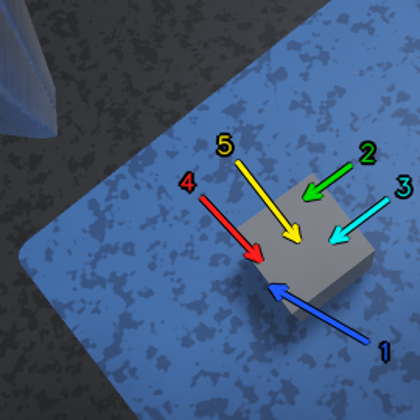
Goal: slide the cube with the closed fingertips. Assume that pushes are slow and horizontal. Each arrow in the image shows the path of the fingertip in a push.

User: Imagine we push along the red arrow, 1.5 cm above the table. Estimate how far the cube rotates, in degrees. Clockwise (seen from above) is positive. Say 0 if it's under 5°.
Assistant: -34
